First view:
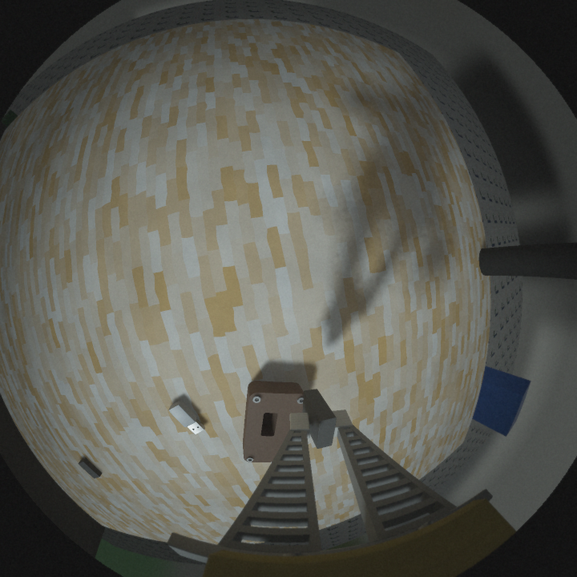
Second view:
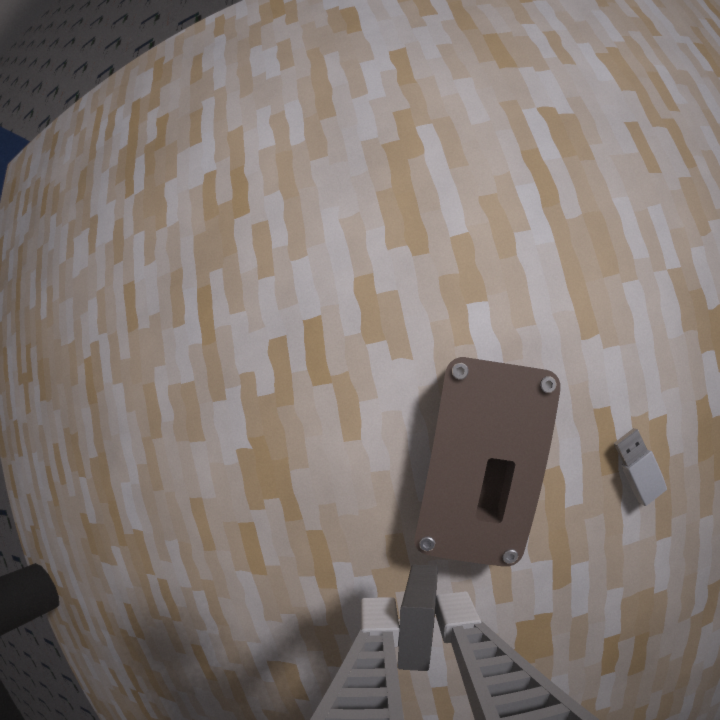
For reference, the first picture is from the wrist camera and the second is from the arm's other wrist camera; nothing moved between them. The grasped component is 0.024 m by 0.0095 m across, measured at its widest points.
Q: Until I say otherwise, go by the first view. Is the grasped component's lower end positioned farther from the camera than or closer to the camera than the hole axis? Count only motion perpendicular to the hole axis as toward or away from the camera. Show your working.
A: The first view: leading end at (309, 403), hole at (269, 425)
The second view: leading end at (423, 593), hole at (495, 491)
Let g be the gap along the axis, d the offset away from the first view's camera, and s the offset to the right in the first view
s ≈ 33.0 mm
In the first view it looks -7.8 mm out along the axis: 0.65 g + 0.75 d - 0.11 s = -7.8
In the second view it looks 26.9 mm out along the axis: 0.31 g - 0.94 d - 0.12 s = 26.9
Solving: g = 22.8 mm, d = -25.3 mm
Answer: closer

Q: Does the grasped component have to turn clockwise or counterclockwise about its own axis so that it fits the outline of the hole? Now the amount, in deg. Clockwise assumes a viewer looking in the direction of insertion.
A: clockwise, 10°

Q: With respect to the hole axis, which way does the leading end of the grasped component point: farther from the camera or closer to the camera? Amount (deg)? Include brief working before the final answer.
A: If it were straight, the grasped component would be seen about 39° from end-on
It's seen about 42° from end-on
Its back end leans 42 - 39 = 3° farther from the camera, so its leading end points closer to the camera
Answer: closer, 3°

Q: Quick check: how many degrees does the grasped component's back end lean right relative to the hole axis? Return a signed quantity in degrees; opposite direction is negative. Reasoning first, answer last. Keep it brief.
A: Leading end at (309, 403)
30 mm back along its center line: (326, 433)
If it were straight, that would be at (326, 431)
The difference has a component of 1.1 px left
At about 1.82 px/mm, that's 1.1 / 1.82 = 0.6 mm
Its back end leans asin(0.6 / 30) = 1° that way, so its leading end points right
Answer: -1
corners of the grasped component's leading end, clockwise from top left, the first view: (303, 390), (317, 388), (315, 415), (302, 418)
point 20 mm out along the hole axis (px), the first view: (273, 441)
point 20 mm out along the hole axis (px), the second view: (501, 508)
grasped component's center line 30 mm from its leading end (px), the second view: (415, 639)
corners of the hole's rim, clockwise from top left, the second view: (488, 457), (516, 461), (501, 523), (474, 519)
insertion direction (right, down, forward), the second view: [0.22, 0.04, 0.97]
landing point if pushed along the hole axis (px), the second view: (427, 566)
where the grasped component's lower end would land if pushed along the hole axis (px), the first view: (300, 388)

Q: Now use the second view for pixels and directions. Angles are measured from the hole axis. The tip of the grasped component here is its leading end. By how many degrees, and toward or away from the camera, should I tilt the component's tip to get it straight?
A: 3 degrees, toward the camera.

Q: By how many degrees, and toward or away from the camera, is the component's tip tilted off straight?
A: 3 degrees, away from the camera.
